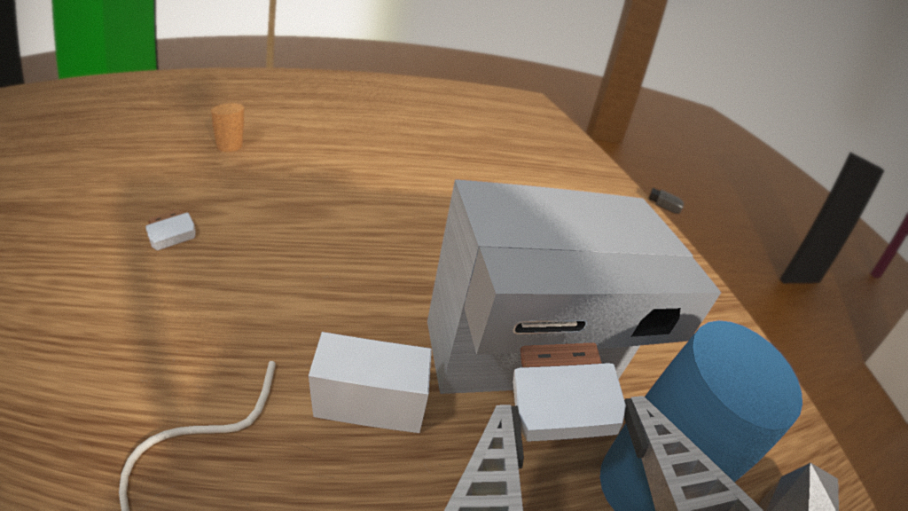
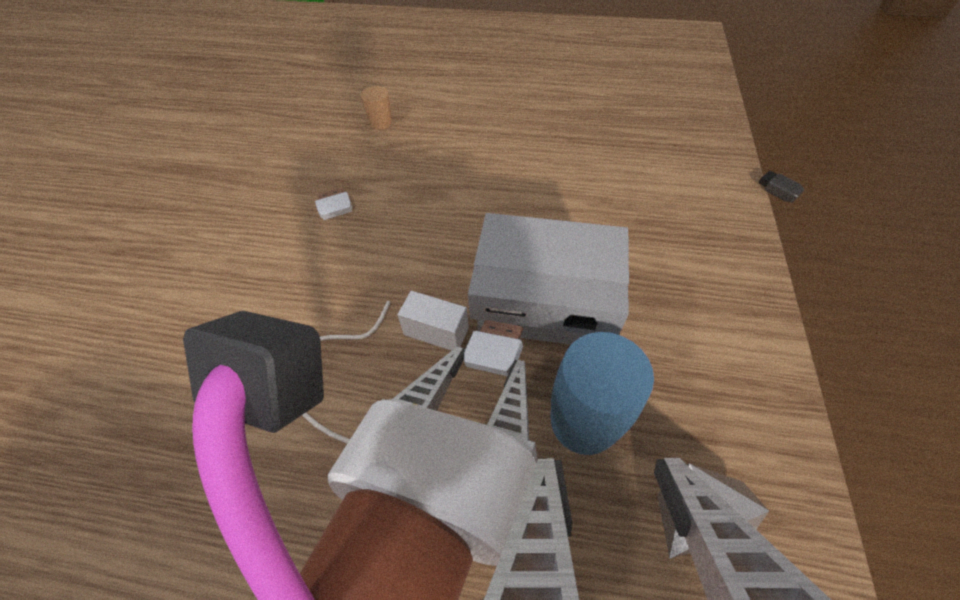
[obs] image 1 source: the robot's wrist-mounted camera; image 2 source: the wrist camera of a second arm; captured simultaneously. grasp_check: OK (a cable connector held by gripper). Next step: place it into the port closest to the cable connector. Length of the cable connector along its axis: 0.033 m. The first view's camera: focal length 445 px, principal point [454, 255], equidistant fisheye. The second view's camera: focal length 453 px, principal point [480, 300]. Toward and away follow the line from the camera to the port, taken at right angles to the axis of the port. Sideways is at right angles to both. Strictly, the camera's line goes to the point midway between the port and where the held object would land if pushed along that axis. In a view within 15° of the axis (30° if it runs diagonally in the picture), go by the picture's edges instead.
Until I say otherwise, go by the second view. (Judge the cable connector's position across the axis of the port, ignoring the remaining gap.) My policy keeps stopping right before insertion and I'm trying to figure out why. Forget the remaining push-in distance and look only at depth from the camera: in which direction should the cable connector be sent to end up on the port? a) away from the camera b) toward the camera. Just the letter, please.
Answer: b
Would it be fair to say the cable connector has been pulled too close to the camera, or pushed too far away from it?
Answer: pushed
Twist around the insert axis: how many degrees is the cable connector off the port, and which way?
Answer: 11.7°, counterclockwise
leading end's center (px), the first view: [558, 348]
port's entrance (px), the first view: [551, 326]
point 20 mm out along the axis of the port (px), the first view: [570, 372]
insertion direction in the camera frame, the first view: [-0.17, -0.61, 0.77]
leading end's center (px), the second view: [503, 324]
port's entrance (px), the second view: [505, 312]
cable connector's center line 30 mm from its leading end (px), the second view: [487, 364]
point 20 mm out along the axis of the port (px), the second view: [501, 338]
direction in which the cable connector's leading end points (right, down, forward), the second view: [0.35, -0.77, 0.53]
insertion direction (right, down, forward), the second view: [0.17, -0.81, 0.55]
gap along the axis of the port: 8.6 mm
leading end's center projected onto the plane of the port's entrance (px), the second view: [505, 313]
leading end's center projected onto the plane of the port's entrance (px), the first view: [550, 329]
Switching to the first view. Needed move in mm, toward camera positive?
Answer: 1.1 mm
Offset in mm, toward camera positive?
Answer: -1.1 mm
